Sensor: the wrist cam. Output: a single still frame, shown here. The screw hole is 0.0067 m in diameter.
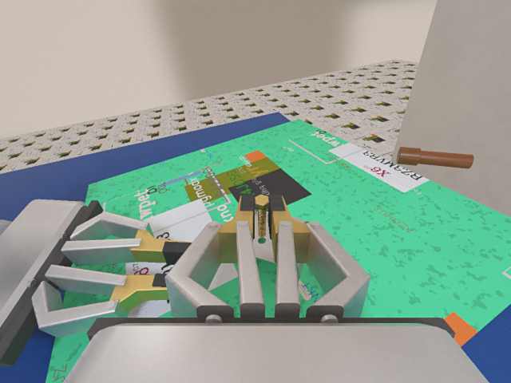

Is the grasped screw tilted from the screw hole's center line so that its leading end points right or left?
left

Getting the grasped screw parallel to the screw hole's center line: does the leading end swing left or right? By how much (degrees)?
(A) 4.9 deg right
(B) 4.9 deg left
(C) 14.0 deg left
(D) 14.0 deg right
A

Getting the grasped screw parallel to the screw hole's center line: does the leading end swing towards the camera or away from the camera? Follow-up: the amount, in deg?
3.5 deg towards

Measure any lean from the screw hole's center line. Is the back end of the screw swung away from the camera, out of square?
No

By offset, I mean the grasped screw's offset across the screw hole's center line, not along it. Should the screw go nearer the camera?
No

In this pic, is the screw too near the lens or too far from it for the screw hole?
Too near
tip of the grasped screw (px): [261, 234]
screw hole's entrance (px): [261, 240]
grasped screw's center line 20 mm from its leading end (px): [261, 216]
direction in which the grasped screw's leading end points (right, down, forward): [0.03, 0.76, 0.65]
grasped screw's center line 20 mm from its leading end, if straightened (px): [259, 215]
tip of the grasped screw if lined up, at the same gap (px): [260, 228]
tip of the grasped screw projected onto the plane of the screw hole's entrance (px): [263, 246]
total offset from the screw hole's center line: 6.4 mm
